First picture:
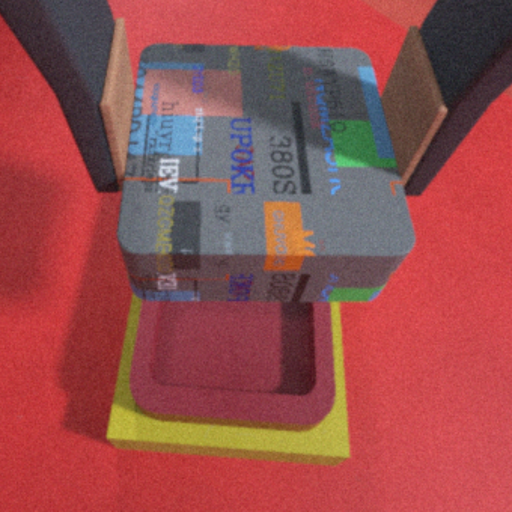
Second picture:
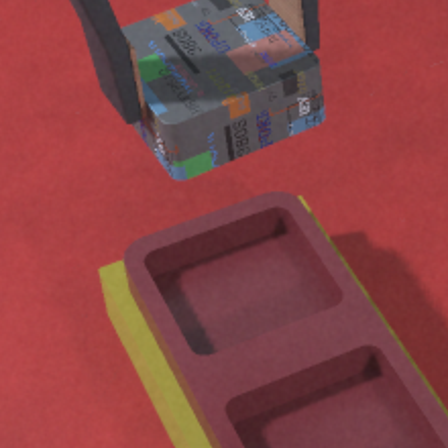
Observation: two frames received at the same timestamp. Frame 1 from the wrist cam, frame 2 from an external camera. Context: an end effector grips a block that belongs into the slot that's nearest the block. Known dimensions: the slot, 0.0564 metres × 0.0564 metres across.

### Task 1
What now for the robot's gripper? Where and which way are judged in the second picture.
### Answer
Twist the block 4° clockwise, as seen from its upper end. Then slide it straight in.
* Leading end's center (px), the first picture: (252, 193)
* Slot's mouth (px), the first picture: (236, 307)
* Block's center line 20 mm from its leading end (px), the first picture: (259, 142)
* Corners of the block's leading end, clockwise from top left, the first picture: (149, 107), (346, 110), (383, 302), (128, 301)
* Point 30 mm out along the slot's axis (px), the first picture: (240, 272)
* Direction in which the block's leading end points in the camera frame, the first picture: [-0.04, 0.60, 0.80]
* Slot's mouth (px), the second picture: (242, 277)
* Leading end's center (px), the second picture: (217, 106)
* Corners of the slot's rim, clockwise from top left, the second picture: (139, 255), (283, 203), (348, 301), (196, 360)
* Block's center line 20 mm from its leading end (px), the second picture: (209, 57)
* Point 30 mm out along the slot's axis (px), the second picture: (233, 215)
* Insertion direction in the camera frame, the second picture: [0.03, 0.78, 0.63]
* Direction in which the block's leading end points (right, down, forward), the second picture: [0.05, 0.78, 0.63]
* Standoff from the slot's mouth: 78.1 mm
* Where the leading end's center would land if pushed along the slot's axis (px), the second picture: (240, 276)
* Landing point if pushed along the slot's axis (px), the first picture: (237, 309)
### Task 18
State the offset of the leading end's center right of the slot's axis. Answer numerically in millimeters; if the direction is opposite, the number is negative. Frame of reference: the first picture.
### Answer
0.5
